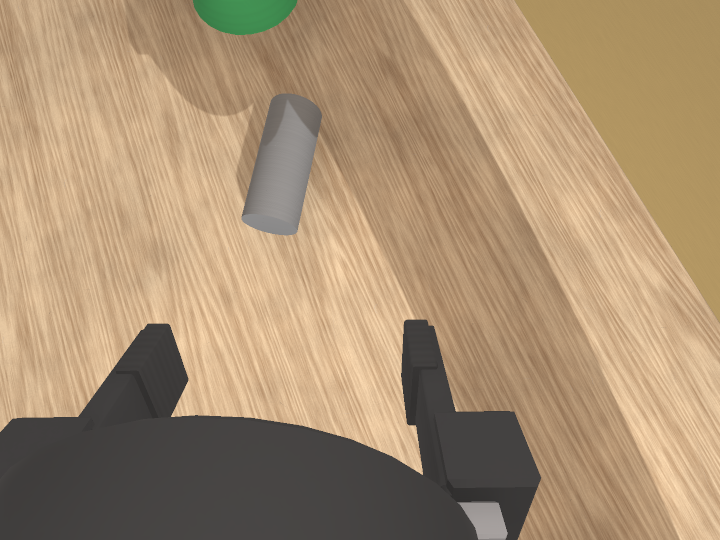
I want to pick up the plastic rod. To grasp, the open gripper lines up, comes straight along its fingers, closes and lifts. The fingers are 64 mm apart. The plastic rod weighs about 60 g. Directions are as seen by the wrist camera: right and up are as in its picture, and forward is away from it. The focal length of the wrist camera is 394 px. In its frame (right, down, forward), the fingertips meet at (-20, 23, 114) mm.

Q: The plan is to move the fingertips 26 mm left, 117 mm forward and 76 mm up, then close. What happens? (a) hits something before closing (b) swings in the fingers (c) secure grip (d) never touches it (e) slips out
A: c

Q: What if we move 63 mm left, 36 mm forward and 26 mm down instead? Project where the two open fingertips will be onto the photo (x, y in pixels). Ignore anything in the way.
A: (57, 401) and (225, 398)

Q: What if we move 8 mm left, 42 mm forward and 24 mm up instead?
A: (209, 270) and (370, 268)

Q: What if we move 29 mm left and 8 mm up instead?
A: (80, 326) and (301, 323)
